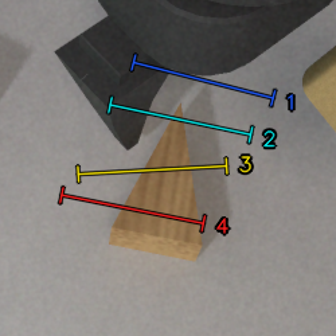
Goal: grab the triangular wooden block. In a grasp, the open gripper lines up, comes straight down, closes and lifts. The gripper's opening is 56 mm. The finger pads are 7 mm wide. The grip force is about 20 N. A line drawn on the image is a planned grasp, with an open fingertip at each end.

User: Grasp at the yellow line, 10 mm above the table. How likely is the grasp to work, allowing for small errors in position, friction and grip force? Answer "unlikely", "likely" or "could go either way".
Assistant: likely
